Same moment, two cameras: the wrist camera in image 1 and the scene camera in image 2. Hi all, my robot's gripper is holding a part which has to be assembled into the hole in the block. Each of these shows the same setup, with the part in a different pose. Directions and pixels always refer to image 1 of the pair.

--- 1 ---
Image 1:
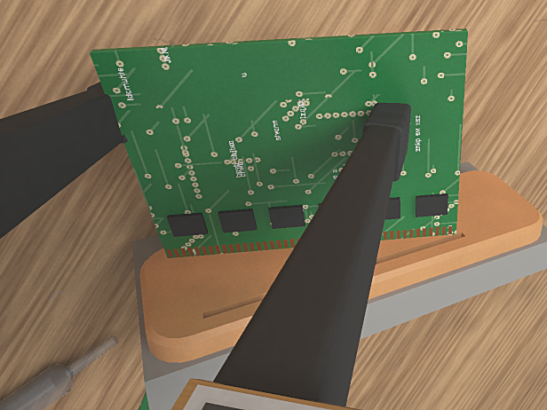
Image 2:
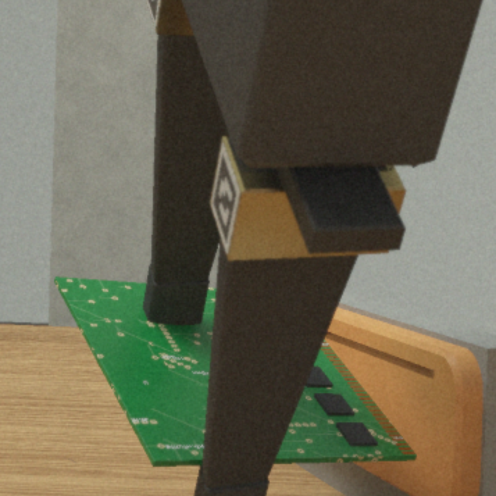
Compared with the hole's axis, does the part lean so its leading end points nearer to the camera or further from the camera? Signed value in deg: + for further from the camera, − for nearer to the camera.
9
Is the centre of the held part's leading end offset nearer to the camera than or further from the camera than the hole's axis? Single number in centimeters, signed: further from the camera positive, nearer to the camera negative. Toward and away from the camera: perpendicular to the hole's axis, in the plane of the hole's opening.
-0.05
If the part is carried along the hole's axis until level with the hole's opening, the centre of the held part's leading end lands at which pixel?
(315, 272)
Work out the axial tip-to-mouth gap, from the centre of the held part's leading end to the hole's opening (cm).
1.09

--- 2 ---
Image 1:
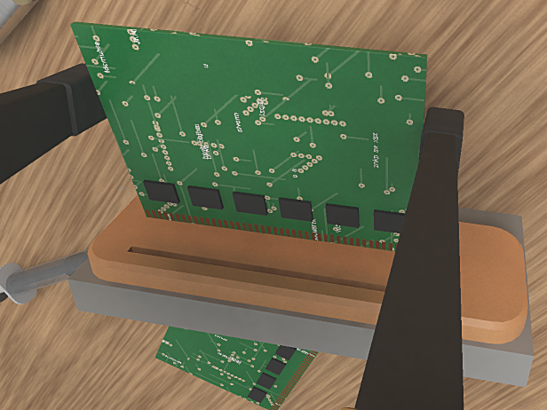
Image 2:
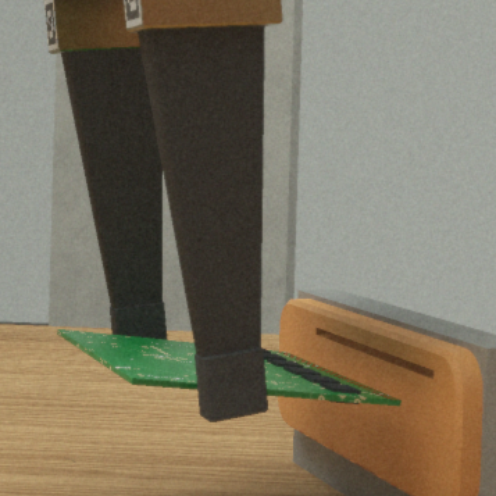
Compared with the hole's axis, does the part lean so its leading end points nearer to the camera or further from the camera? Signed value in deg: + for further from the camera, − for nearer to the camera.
8
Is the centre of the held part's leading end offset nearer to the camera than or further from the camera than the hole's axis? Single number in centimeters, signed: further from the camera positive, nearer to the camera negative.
0.57
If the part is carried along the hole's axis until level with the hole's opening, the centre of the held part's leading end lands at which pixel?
(279, 253)
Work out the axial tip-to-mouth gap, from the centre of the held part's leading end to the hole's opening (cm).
0.82
